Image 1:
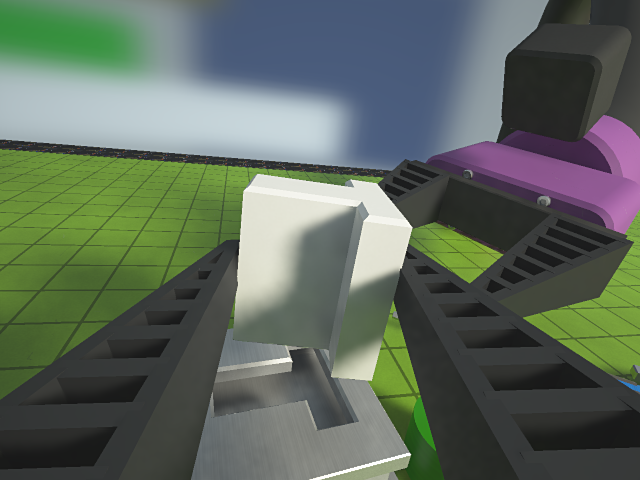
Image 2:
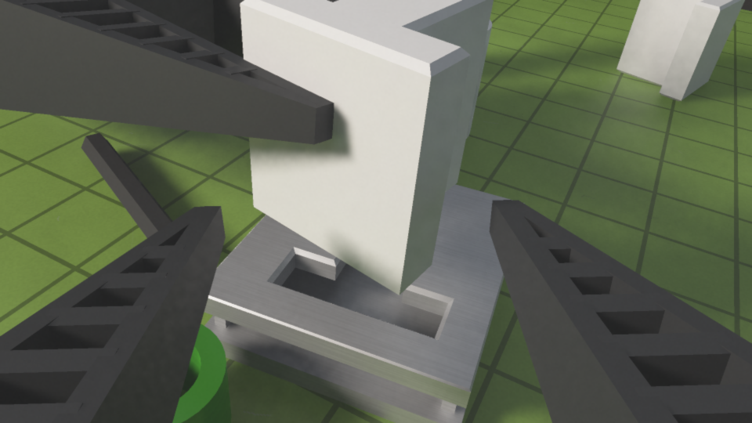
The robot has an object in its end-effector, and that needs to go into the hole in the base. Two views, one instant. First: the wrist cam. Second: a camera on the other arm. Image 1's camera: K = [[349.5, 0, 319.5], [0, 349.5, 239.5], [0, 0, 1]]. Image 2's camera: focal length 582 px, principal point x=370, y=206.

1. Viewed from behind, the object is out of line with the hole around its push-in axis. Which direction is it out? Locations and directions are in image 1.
Clockwise
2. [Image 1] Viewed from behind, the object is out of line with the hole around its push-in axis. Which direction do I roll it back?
Counterclockwise
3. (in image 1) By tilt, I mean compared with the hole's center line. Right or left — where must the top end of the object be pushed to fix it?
It must be pushed to the left.
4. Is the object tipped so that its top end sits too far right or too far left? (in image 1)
right
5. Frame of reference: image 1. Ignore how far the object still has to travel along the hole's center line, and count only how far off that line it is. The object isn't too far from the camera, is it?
Yes, it is.
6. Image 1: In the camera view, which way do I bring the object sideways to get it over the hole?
To the left
